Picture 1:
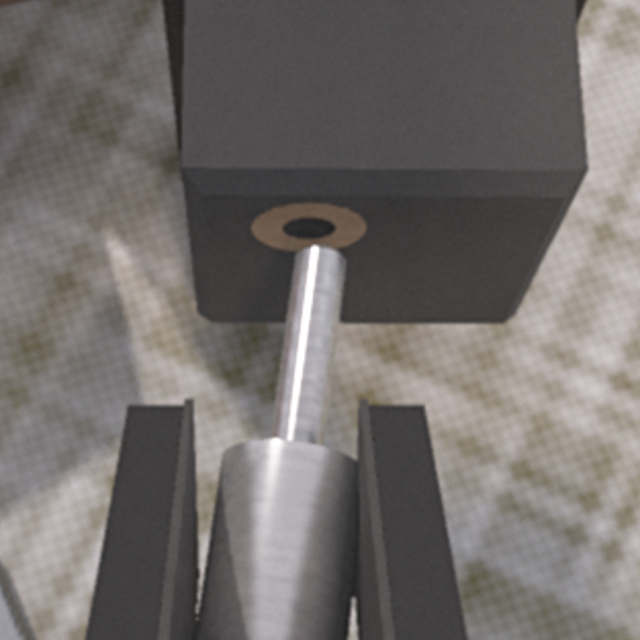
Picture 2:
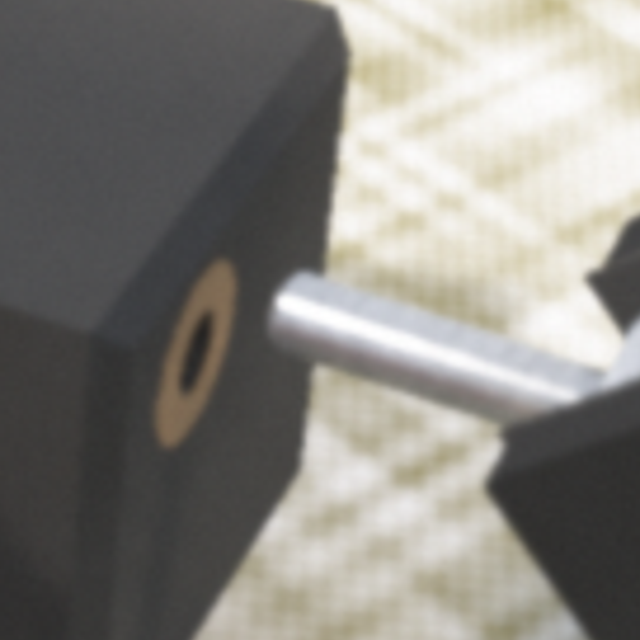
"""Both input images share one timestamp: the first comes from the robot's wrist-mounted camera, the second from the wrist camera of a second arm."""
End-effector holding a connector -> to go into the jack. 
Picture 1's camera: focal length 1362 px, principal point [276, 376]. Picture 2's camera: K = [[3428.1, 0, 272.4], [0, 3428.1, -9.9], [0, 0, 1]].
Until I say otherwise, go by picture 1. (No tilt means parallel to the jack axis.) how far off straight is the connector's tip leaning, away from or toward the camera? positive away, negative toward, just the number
+5°

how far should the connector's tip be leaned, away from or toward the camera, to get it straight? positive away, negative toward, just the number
-5°

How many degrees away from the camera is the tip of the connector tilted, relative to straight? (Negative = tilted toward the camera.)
5°

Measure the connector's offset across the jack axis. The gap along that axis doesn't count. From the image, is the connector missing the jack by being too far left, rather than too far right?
No

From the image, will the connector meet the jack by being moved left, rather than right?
Yes

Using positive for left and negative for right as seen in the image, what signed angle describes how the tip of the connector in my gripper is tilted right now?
-7°

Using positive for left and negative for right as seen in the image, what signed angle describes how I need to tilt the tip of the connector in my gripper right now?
7°

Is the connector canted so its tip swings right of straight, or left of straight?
Right

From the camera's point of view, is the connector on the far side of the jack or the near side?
The near side

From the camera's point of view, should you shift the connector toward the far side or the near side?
The far side
